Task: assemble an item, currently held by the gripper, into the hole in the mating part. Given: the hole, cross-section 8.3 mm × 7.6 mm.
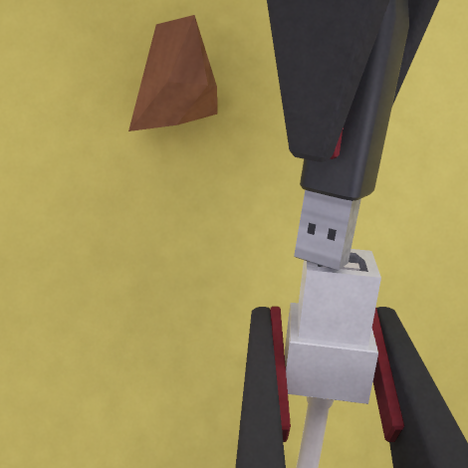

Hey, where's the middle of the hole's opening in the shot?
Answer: (341,259)
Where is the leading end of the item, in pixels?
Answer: (324,259)
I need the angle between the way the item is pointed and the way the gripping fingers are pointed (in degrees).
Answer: 5
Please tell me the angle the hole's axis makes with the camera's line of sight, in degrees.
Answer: 67
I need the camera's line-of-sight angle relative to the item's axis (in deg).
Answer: 71
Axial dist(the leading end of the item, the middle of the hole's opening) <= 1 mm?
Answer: Yes
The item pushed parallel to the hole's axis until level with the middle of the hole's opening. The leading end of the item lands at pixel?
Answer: (323,261)
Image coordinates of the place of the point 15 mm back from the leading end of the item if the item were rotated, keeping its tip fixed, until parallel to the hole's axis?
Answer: (336,173)
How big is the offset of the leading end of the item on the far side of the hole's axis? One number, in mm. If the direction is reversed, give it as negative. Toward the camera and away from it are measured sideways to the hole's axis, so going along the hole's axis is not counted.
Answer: -2
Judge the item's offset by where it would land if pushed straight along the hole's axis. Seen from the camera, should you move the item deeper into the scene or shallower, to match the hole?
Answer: Deeper
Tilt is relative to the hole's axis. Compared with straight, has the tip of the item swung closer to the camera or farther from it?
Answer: closer
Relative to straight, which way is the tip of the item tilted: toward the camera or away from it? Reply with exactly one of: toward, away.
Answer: toward
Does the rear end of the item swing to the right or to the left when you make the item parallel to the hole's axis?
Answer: Left
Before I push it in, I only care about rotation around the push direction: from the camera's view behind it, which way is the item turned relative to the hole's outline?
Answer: Clockwise
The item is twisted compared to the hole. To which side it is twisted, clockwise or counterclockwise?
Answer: Clockwise
